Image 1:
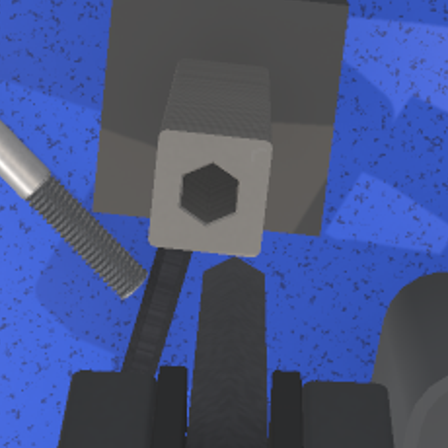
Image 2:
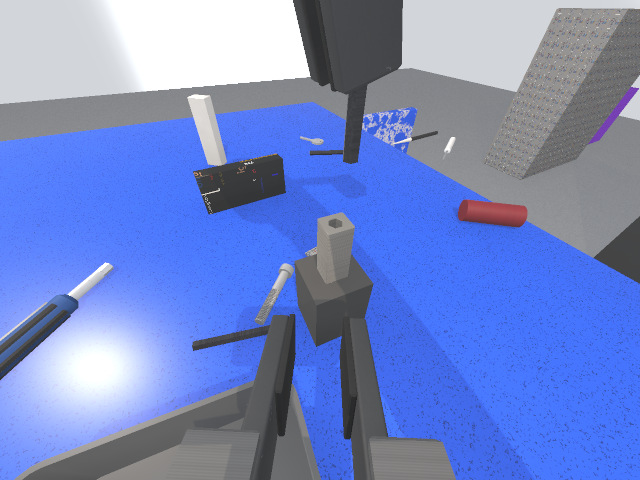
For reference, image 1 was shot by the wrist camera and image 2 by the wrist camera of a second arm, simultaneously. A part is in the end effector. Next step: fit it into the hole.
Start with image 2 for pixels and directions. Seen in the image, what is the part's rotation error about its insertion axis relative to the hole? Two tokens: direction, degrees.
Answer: anticlockwise 4

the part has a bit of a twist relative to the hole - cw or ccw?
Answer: ccw

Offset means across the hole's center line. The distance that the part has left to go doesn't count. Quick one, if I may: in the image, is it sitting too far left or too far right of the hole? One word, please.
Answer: right

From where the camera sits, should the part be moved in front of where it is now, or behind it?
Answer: behind

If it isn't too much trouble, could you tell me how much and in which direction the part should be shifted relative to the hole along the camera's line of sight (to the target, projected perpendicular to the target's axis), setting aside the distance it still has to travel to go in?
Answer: 1.4 mm away from the camera

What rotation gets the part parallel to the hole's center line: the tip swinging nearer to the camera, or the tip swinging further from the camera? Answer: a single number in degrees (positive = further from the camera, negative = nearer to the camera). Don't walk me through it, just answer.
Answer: 0
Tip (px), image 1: (233, 289)
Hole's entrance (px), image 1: (209, 194)
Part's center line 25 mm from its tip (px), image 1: (228, 412)
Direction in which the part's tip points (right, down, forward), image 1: [0.02, -0.17, 0.99]
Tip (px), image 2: (350, 160)
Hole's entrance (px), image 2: (335, 223)
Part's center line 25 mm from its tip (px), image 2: (356, 94)
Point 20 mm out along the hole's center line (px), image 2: (338, 190)
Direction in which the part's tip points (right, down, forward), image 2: [-0.01, 0.73, 0.68]
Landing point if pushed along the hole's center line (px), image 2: (343, 225)
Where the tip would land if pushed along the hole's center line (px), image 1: (238, 175)

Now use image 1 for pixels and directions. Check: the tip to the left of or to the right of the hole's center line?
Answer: Right

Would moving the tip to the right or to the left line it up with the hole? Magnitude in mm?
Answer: Left, 3.5 mm

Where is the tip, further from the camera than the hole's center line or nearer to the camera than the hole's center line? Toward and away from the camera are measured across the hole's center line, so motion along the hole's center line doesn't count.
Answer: Nearer

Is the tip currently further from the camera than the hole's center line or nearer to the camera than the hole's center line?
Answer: Nearer
